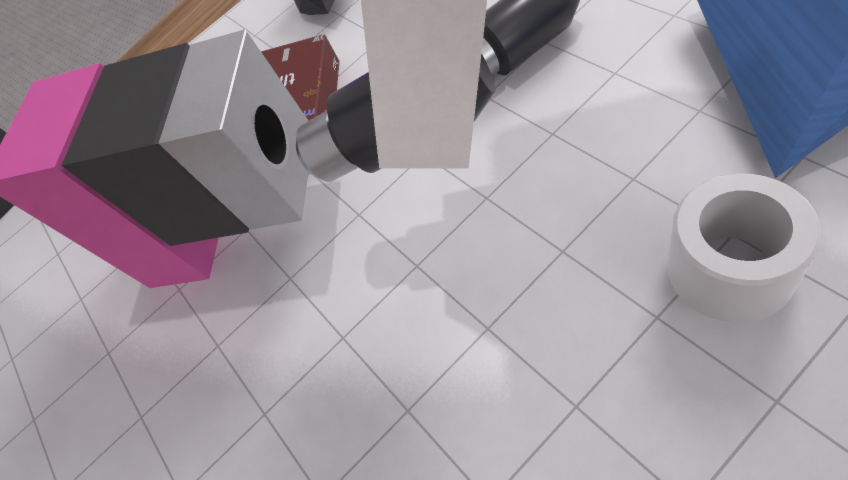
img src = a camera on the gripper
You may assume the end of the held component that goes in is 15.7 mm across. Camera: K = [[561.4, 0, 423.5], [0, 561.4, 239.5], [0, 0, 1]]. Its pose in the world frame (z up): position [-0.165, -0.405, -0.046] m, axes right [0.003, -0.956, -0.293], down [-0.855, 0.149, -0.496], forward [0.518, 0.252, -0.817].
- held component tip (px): [310, 157]
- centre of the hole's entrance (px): [270, 134]
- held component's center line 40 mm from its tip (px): [447, 82]
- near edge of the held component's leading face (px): [299, 160]
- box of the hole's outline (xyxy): [254, 104, 286, 164]
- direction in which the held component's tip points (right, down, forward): [-0.85, 0.36, 0.39]
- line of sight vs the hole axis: 63°
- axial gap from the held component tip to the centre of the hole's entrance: 13 mm
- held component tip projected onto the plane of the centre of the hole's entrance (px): [265, 166]
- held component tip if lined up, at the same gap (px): [314, 125]

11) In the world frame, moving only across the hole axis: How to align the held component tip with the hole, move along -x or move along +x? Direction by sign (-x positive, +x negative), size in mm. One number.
-10

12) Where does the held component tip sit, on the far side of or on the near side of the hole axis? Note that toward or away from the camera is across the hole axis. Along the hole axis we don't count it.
near side

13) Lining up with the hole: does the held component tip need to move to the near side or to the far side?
far side

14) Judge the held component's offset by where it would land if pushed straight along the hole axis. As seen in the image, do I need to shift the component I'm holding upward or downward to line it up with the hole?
upward

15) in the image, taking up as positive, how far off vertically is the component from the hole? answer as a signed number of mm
-8 mm

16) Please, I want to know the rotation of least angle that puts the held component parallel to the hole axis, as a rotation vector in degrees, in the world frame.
[15, 0, -6]

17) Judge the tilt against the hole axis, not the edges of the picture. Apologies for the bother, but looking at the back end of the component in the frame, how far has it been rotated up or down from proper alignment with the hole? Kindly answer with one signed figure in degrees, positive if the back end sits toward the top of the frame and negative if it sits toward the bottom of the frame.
+15°

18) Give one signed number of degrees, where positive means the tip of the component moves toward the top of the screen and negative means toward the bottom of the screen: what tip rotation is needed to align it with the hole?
15

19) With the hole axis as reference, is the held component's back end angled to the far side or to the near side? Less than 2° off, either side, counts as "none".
near side

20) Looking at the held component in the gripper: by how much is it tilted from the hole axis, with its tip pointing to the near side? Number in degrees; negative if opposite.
-6
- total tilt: 16°
